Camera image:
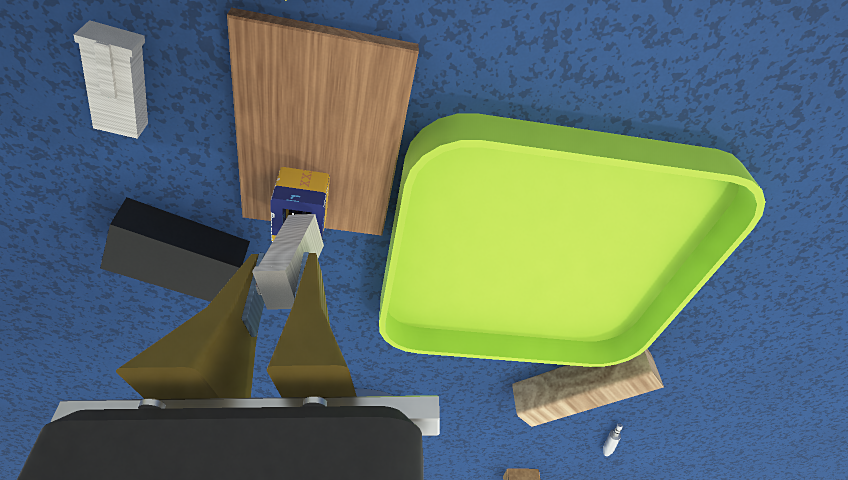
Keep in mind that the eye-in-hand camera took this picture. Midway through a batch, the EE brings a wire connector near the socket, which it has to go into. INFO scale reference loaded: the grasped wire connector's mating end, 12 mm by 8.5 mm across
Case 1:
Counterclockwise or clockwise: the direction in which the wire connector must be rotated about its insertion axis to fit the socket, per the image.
clockwise

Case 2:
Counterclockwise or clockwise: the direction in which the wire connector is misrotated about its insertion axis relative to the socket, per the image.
counterclockwise

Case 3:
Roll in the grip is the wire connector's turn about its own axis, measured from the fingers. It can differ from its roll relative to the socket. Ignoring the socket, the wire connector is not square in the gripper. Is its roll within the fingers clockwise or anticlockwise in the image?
Anticlockwise

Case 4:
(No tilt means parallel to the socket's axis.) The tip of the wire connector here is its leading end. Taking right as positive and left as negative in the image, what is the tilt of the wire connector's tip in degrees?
9°

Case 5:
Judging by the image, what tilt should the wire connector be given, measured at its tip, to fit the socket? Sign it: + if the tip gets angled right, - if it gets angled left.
-9°

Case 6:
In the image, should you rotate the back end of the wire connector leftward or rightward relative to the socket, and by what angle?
Rightward, 9°

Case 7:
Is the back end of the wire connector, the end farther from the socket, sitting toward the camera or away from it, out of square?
Toward the camera

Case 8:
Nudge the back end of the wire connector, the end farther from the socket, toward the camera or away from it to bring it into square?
Away from it

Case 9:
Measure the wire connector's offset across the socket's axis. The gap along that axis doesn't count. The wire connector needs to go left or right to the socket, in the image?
Left
